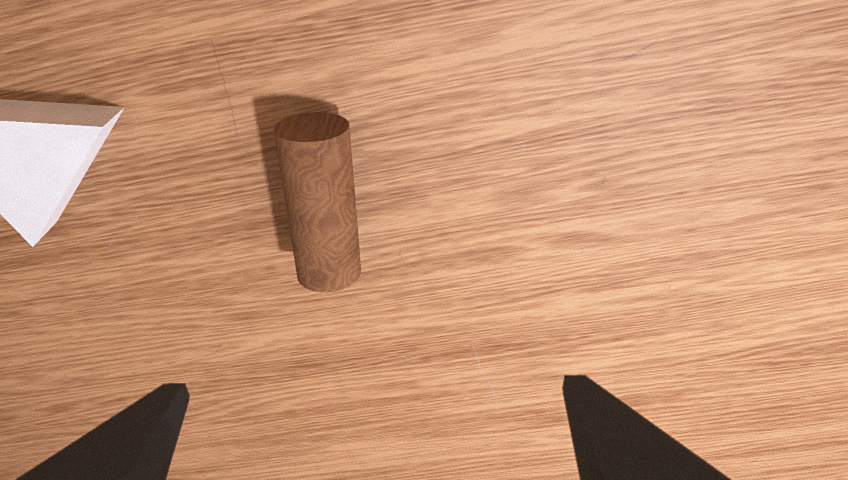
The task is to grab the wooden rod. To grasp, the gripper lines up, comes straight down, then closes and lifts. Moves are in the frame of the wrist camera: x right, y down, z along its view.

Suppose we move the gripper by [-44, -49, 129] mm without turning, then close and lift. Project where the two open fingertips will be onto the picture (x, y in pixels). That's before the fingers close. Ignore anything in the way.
[206, 189] and [381, 185]

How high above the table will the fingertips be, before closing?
38 mm

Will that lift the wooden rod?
No

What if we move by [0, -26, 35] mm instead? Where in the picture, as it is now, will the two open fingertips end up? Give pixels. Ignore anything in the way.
[243, 249] and [530, 242]
